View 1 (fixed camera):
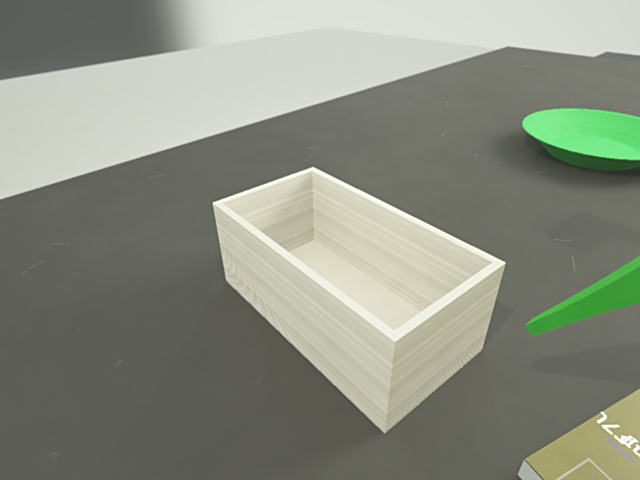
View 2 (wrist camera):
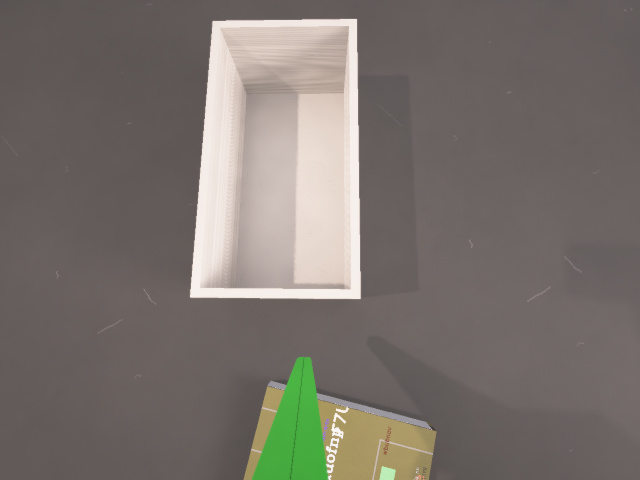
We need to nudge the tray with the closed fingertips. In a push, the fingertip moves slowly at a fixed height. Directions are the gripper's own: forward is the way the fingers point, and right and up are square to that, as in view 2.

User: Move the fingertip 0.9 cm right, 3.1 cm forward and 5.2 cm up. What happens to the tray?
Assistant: It slides, and turns counterclockwise by about 10° (seen from above).

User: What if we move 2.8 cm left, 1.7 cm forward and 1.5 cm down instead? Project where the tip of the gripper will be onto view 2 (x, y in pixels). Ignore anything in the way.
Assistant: [251, 360]

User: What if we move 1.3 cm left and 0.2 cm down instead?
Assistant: [274, 364]
